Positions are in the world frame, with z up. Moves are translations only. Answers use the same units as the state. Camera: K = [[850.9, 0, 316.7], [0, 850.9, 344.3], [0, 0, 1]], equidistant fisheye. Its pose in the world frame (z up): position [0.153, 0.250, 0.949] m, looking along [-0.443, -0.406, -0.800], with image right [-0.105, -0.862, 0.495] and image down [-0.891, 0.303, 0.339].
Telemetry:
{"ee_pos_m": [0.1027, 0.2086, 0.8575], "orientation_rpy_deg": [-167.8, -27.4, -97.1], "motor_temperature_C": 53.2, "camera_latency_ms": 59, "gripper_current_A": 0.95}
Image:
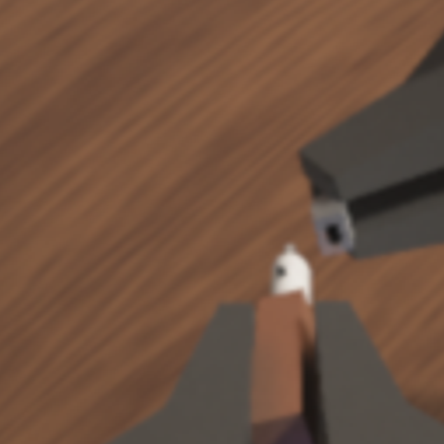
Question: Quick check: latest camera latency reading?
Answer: 59 ms
